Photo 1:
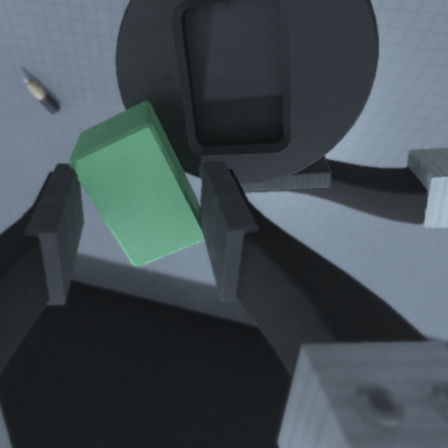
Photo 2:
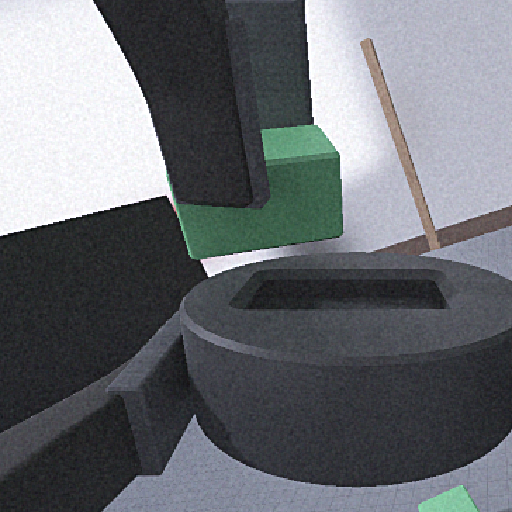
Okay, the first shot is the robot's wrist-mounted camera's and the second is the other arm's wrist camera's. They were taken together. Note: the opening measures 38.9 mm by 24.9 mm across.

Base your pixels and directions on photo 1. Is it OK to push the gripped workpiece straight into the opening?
No. Swing the gripped workpiece's rear end 19° left and 3° down in the image, pivoting on its leading end. Twist it 16° clockwise, as seen from its rear end. Move the gripped workpiece 23.6 mm right and 26.7 mm up in the image. Then guide it straight in.
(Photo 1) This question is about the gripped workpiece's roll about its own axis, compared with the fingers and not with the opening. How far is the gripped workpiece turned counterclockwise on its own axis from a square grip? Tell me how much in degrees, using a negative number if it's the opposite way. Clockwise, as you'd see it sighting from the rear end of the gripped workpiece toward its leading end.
26
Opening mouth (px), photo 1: (232, 80)
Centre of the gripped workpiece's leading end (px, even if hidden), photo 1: (141, 168)
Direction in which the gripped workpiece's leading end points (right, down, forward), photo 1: [-0.02, -0.45, 0.89]
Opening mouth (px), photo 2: (348, 286)
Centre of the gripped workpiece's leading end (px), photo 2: (265, 228)
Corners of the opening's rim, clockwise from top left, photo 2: (264, 270), (433, 270), (456, 305), (237, 306)
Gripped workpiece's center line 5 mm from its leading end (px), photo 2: (262, 210)
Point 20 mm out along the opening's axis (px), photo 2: (347, 183)
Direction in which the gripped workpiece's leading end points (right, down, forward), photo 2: [0.02, 0.77, 0.64]
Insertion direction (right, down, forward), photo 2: [0.00, 0.94, 0.35]
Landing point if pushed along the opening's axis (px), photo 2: (267, 255)
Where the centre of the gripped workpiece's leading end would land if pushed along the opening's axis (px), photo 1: (148, 158)
